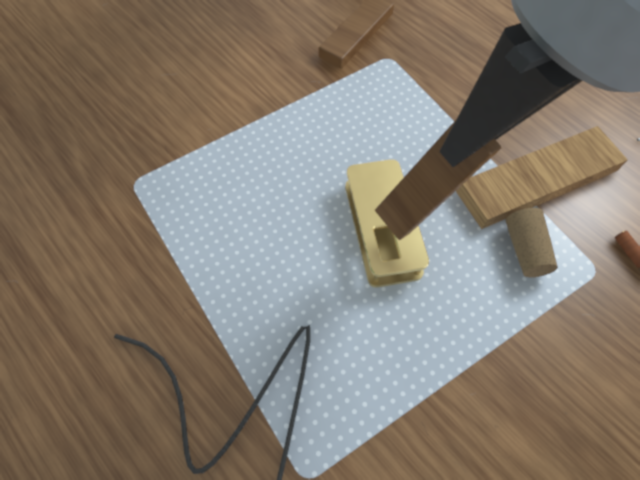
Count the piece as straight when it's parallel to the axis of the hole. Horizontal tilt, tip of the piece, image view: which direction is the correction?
Right
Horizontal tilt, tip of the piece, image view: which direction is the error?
Left
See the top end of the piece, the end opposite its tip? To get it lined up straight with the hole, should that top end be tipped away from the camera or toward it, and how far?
Toward the camera, 12 degrees.
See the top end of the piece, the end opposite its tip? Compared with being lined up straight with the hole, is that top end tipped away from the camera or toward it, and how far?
Away from the camera, 12 degrees.
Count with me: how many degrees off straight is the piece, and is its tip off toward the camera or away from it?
12 degrees, toward the camera.
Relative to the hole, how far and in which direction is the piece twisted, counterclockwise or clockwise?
It's twisted 30° counterclockwise.
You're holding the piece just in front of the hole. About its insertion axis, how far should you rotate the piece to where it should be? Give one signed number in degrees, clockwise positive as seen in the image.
+30°
